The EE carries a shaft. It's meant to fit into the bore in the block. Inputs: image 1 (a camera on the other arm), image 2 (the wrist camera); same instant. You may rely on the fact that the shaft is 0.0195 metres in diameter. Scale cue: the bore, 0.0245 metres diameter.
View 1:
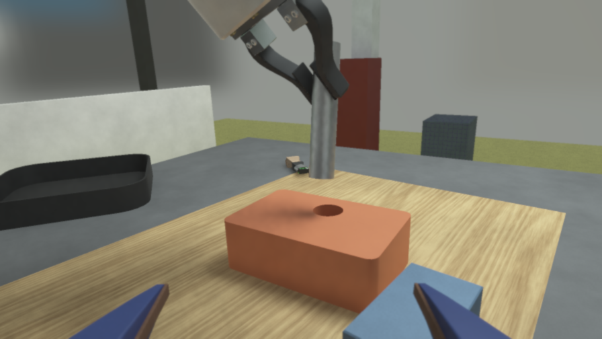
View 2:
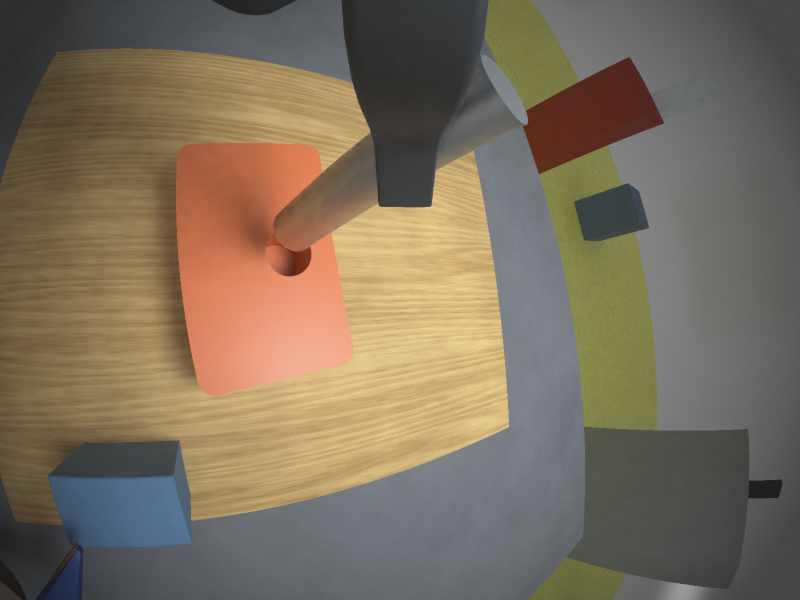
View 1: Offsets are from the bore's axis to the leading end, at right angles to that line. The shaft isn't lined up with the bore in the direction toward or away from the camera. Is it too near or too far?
Too near
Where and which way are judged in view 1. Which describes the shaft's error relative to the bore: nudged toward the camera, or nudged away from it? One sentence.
It's nudged toward the camera.
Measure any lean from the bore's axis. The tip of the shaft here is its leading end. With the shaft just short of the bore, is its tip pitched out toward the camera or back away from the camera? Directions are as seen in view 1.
Out toward the camera
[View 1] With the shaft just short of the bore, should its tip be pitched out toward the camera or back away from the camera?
Back away from the camera
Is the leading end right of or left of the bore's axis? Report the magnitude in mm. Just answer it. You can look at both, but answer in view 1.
left, 5 mm
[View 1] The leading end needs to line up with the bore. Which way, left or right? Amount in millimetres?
right, 5 mm
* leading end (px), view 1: [321, 177]
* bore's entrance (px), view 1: [328, 210]
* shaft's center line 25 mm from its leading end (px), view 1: [322, 144]
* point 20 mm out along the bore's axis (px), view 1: [327, 186]
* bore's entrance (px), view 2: [288, 252]
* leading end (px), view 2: [294, 229]
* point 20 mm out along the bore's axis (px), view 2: [300, 240]
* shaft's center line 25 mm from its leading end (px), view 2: [325, 205]
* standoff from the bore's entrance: 29 mm
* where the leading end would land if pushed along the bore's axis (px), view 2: [277, 248]
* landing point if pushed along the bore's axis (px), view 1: [321, 212]
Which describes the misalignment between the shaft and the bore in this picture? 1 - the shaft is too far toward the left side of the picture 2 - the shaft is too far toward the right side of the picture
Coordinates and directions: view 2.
1
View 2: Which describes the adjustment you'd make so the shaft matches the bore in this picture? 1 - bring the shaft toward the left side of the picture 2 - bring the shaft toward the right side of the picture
2
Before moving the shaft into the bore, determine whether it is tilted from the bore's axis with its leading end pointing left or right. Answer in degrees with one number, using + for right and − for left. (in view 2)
-10
